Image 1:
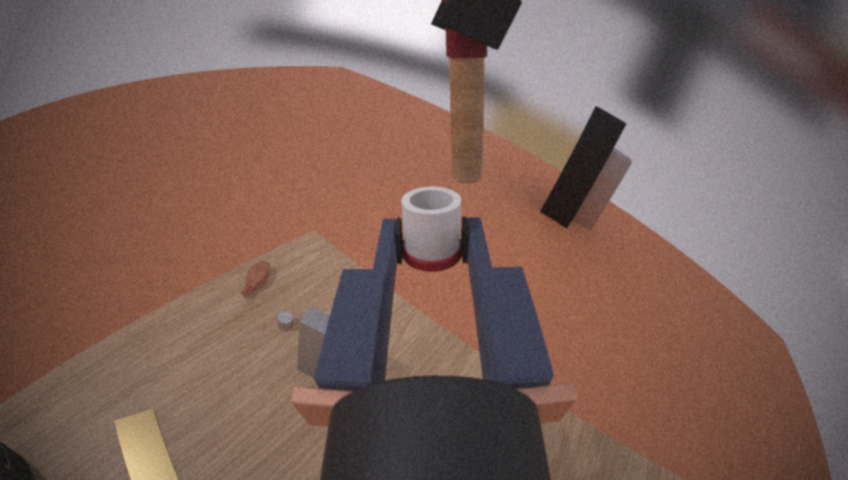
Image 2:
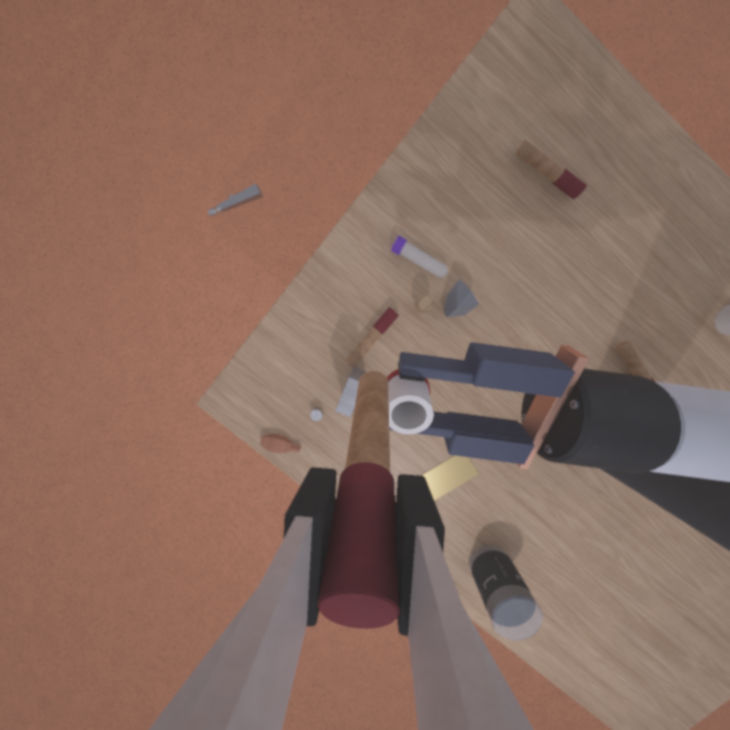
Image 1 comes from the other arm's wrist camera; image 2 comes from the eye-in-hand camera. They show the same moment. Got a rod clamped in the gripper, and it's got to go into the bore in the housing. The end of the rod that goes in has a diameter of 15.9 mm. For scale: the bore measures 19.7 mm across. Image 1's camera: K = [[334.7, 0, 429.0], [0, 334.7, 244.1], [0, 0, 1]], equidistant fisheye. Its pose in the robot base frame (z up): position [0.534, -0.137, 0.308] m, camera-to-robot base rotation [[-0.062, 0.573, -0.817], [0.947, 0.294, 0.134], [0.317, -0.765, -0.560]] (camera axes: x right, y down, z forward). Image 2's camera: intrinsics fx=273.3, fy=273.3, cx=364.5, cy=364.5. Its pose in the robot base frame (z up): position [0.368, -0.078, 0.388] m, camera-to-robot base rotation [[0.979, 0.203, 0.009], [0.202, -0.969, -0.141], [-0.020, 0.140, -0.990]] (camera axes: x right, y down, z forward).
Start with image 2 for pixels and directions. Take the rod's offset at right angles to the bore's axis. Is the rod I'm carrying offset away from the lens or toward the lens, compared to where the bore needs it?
It's offset toward the lens.
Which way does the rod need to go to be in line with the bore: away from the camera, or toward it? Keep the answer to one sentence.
It needs to go away from the camera.
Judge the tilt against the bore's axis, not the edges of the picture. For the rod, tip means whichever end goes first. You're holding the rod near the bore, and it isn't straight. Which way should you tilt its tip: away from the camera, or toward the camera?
away
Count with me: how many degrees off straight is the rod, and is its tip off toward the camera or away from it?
1.6 degrees, toward the camera.
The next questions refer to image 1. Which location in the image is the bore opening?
(431, 199)
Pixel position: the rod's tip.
(466, 178)
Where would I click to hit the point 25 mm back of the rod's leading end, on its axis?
(467, 131)
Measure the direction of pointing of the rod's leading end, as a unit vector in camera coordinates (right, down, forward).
[0.04, 0.80, 0.59]
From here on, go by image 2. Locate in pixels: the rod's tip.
(373, 382)
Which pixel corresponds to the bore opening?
(408, 415)
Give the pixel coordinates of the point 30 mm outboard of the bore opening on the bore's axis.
(412, 455)
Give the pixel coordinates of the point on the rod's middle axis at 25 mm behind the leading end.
(371, 412)
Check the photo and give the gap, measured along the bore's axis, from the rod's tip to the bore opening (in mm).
0.4
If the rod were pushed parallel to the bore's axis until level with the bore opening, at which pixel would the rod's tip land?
(373, 382)
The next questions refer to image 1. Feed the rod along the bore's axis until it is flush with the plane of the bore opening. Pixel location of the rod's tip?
(466, 178)
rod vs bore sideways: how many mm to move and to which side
16.8 mm, left
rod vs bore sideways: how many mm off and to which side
16.8 mm, right
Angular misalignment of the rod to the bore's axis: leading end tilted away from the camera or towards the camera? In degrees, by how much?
1.6° away
